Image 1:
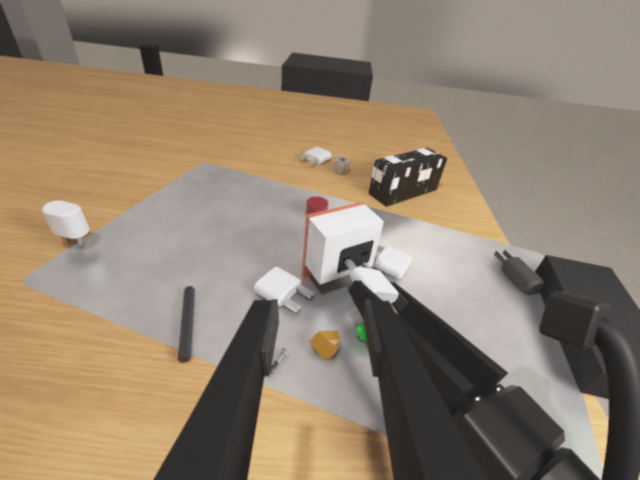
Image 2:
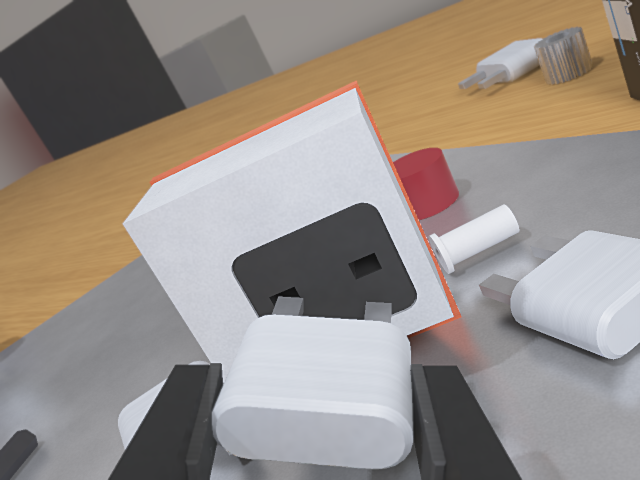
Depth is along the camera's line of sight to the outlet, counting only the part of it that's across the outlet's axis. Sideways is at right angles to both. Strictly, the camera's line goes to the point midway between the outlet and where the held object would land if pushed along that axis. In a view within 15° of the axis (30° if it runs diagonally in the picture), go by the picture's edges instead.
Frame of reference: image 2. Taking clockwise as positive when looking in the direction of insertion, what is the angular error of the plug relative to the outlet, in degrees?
26°
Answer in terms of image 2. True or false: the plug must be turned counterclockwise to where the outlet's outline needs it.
True
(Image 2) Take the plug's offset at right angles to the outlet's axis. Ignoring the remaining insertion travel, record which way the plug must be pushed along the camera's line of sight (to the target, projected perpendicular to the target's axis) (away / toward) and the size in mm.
Toward, 5 mm
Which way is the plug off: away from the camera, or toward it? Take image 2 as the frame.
away
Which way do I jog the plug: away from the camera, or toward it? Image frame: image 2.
toward
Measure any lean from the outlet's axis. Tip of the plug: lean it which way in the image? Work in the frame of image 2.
Left
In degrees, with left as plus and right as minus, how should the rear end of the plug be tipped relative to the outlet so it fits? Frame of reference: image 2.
-6°
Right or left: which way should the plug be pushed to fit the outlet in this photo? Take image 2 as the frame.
It should be pushed to the left.
